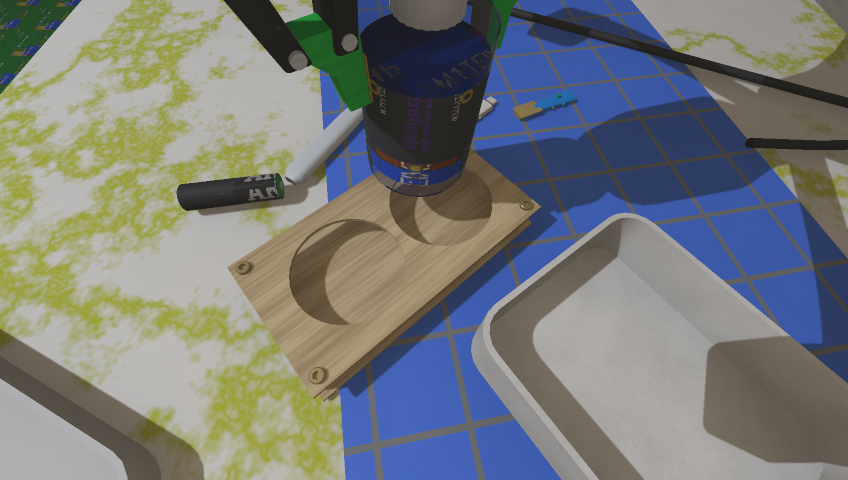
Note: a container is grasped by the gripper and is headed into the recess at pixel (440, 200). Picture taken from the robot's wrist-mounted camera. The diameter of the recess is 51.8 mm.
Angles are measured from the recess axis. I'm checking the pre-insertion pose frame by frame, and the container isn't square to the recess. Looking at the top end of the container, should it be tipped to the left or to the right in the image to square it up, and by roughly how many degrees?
To the left, about 3°

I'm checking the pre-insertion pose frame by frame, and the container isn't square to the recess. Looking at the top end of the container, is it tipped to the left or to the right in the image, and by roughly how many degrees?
To the right, about 3°

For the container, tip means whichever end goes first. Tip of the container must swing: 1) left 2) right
2

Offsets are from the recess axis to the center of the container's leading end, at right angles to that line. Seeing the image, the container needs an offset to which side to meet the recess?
The right

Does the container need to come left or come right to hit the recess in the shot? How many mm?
Right, 12.8 mm

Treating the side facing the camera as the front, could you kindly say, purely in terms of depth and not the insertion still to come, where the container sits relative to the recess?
Behind it

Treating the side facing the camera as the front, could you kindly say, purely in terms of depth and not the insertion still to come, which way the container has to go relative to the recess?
Toward the front
